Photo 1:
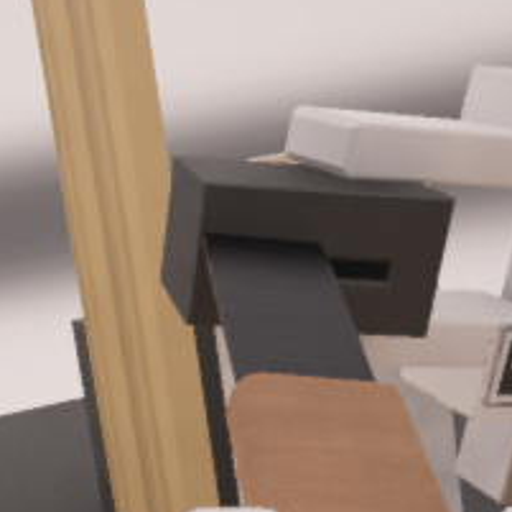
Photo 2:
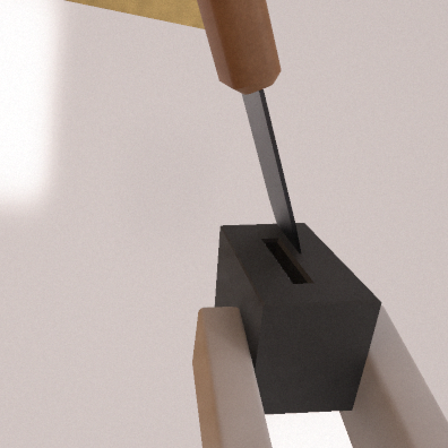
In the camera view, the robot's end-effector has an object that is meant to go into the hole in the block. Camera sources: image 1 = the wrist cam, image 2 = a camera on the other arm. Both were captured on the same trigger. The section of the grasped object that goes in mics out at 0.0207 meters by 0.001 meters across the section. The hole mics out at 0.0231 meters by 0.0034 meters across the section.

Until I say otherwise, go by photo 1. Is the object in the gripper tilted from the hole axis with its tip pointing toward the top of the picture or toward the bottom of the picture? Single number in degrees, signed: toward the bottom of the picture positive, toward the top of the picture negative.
-20

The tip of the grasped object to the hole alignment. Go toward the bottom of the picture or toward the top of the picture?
down

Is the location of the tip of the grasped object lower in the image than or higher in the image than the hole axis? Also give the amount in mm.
higher, 5.5 mm

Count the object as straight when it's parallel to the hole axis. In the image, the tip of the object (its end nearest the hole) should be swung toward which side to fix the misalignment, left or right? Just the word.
left

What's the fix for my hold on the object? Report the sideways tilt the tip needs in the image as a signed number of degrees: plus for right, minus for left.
-2°

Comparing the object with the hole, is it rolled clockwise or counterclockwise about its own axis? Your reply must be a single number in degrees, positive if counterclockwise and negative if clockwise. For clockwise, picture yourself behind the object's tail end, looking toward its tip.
-2

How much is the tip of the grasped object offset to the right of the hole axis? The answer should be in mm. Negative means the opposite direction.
-11.5

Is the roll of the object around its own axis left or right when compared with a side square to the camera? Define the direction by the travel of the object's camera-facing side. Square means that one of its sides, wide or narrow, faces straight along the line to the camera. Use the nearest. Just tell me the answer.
right

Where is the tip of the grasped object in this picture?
(261, 238)

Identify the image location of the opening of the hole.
(324, 269)

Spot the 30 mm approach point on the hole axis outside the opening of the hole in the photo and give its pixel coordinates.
(387, 320)

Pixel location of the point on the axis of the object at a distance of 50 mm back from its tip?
(324, 442)

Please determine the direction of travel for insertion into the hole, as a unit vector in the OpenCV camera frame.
[-0.04, -0.35, 0.93]

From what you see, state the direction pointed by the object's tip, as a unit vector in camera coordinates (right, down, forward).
[0.00, -0.65, 0.76]

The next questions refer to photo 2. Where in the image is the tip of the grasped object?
(288, 237)

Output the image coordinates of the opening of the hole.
(285, 258)

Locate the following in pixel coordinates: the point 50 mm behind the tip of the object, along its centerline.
(239, 42)

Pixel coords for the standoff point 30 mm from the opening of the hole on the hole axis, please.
(303, 133)

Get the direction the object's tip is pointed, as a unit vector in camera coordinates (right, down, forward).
[0.36, 0.83, 0.44]

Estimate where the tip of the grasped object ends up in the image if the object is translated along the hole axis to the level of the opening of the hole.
(288, 238)

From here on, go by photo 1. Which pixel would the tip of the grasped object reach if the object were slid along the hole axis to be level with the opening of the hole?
(261, 238)

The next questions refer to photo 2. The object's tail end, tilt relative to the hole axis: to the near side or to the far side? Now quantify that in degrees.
near side, 7°

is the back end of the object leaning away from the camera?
no
